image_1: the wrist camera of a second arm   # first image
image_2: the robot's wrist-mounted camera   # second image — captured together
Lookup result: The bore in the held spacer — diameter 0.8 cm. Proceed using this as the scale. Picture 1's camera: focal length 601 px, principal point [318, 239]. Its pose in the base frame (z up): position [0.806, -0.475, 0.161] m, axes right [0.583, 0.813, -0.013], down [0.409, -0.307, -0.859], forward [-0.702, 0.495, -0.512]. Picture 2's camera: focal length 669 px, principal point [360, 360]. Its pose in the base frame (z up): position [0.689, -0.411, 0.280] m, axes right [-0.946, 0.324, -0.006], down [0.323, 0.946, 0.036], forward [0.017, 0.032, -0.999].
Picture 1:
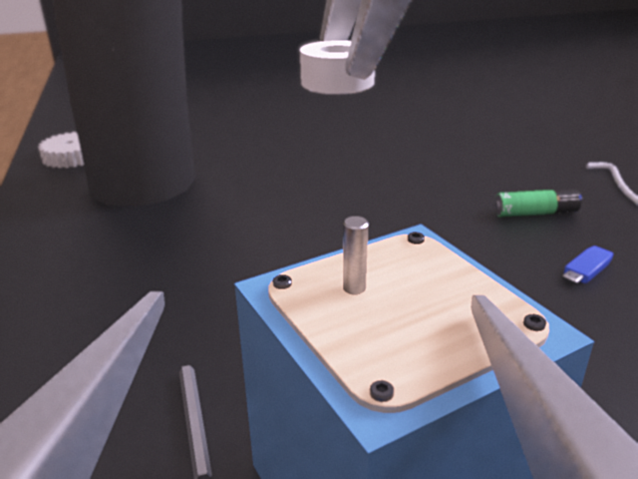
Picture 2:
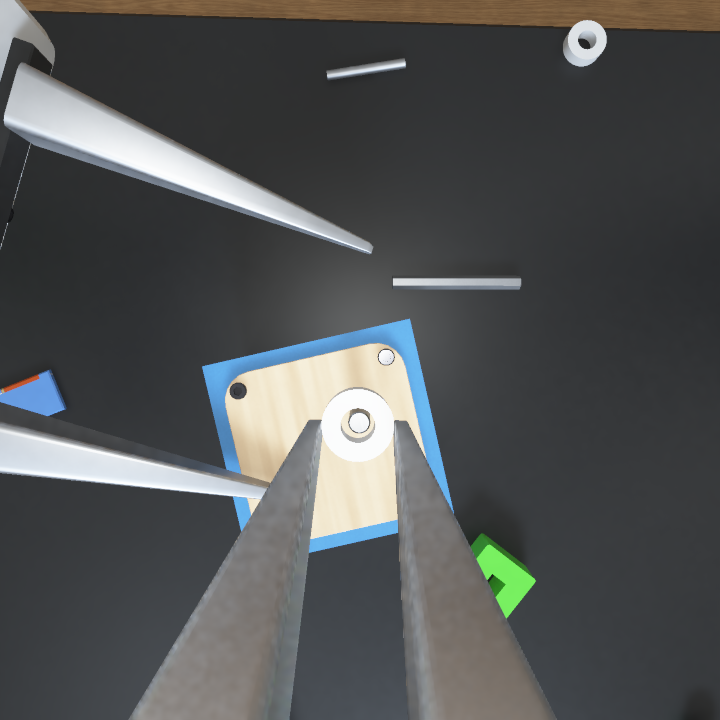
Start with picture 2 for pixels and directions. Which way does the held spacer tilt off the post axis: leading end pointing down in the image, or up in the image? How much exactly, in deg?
0°
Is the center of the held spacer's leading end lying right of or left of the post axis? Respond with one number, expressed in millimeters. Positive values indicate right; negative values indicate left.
0
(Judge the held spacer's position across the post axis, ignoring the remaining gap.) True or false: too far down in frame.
False
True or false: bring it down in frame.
True
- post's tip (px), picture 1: [355, 221]
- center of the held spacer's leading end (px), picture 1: [337, 83]
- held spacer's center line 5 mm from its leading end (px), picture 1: [337, 61]
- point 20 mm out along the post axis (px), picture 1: [357, 150]
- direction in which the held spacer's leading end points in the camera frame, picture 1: [0.02, 0.87, 0.50]
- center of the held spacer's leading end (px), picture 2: [357, 421]
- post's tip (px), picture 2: [359, 422]
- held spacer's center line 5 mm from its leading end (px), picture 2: [357, 424]
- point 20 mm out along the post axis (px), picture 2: [358, 432]
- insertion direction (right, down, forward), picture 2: [0.01, -0.04, 1.00]
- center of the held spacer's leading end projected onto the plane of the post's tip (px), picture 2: [358, 405]
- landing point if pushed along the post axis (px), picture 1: [337, 224]
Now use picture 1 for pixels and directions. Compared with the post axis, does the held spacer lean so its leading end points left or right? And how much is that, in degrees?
0°
